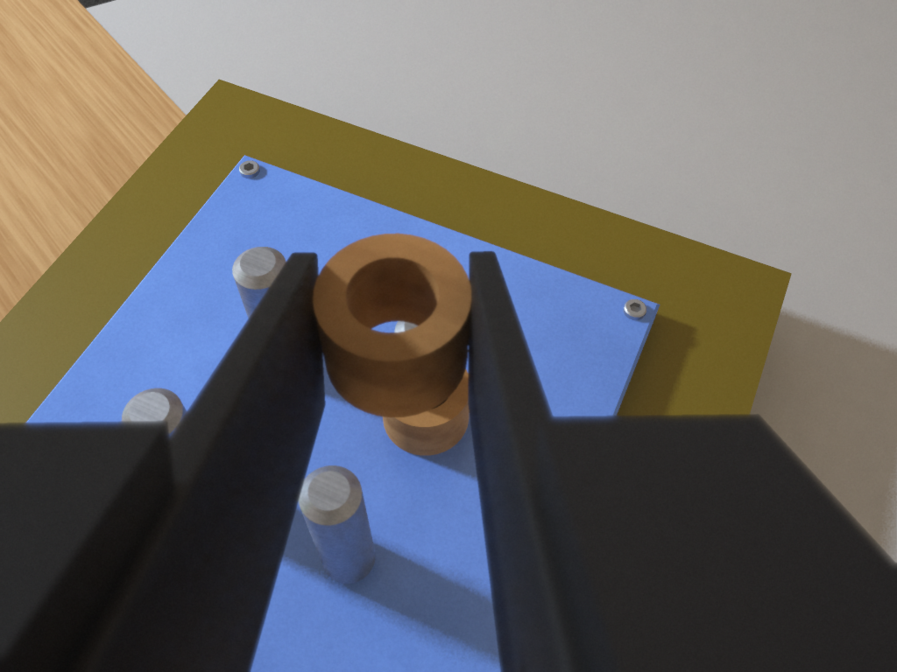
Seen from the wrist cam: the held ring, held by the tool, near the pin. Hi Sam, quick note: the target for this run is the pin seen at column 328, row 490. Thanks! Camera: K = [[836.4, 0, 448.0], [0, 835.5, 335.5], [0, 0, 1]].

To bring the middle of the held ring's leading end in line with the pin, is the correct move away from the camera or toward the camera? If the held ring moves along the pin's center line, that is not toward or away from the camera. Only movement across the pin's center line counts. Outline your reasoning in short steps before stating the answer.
Lower end at [396, 355], pin at [328, 490]
Gap along the axis ≈ 36.2 mm
Pushed straight on, it lands at [405, 457]
Its miss has a component of 16.8 px away from the camera
Scale that way ≈ 5.09 px/mm
Offset = 16.8 / 5.09 = 3.3 mm
So: Toward
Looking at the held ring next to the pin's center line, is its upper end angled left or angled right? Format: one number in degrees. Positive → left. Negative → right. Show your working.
Lower end at [396, 355]
10 mm back along its center line: [394, 317]
If it were straight, that would be at [393, 317]
The difference has a component of 0.9 px right
At about 7.29 px/mm, that's 0.9 / 7.29 = 0.1 mm
Its upper end leans asin(0.1 / 10) = 1° that way, so its lower end points left
So: -1
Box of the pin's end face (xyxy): [308, 471, 349, 510]
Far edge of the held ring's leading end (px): [383, 299]
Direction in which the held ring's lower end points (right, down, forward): [-0.02, 0.55, 0.84]
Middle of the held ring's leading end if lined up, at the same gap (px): [299, 394]
